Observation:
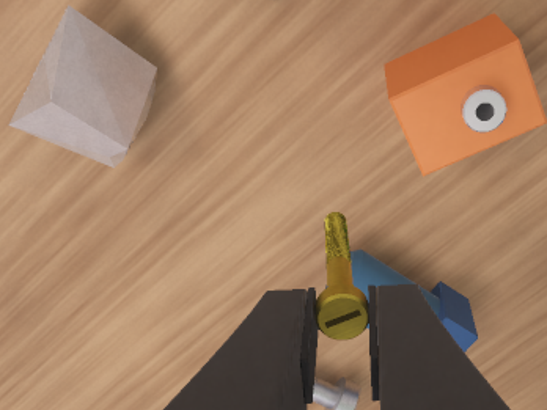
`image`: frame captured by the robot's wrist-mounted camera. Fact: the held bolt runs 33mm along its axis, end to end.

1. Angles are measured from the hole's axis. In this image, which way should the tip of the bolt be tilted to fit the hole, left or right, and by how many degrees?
Right, 3 degrees
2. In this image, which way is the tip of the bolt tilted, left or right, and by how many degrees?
Left, 3 degrees
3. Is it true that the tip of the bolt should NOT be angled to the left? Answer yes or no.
yes
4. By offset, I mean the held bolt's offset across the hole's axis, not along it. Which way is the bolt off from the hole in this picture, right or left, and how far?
Left, 33.1 mm
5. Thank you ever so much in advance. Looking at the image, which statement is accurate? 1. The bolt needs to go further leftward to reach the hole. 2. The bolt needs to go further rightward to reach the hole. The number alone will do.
2
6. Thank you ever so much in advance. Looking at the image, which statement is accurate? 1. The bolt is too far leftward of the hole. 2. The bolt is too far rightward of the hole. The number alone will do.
1
